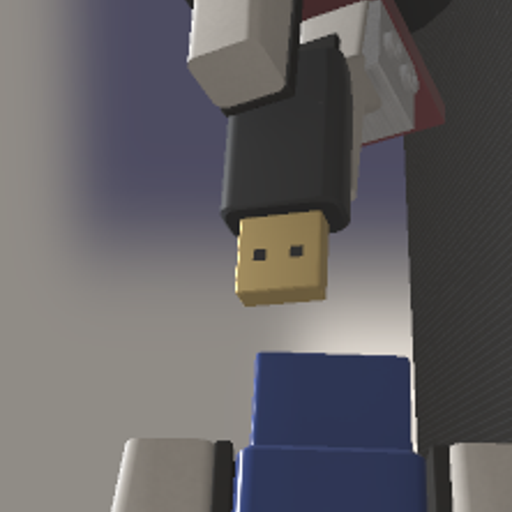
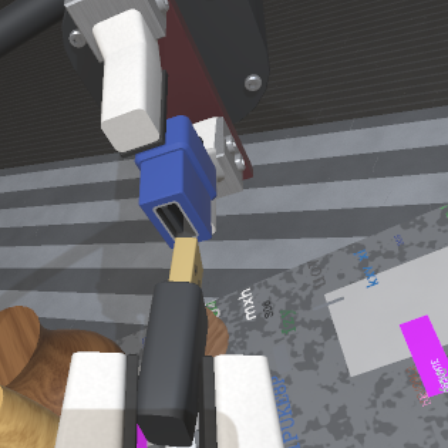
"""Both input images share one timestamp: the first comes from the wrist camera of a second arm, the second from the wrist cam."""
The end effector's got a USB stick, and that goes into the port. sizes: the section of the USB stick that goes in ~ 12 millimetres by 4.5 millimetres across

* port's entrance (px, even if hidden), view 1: (331,375)
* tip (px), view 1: (280,297)
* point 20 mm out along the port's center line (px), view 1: (333,247)
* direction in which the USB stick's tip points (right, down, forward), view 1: [-0.04, 0.92, -0.39]
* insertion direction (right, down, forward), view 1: [-0.03, 0.86, -0.51]
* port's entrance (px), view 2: (176,222)
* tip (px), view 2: (189,253)
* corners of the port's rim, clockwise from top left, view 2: (154,208), (175,202), (197,235), (177,241)
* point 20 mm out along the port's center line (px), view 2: (175,293)
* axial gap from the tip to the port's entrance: 1.6 cm
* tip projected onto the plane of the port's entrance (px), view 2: (189,196)
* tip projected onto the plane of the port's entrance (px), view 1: (275,398)

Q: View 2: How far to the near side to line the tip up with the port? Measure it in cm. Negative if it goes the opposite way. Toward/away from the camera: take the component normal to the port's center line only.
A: -0.9

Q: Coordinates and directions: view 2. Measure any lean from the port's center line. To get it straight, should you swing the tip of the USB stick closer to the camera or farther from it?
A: farther

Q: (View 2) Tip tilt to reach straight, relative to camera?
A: 3.7° away from the camera.

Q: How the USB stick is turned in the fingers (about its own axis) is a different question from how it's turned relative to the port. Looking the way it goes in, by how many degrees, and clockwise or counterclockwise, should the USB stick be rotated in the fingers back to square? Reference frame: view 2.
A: It should be rotated 10.9° clockwise back to square.

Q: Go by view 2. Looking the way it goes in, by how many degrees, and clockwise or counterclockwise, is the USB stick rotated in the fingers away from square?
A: It's rotated 10.9° counterclockwise away from square.

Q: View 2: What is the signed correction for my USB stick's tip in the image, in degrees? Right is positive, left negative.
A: -6.9°

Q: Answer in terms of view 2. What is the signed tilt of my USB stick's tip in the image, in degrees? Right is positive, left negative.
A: 6.9°

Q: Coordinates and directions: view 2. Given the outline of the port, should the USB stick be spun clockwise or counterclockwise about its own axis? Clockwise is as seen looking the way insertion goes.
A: counterclockwise

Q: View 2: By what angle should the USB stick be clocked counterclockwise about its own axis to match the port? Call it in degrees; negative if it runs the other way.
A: 16.0

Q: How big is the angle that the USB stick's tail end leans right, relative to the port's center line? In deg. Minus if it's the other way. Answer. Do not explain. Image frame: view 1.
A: 0.6
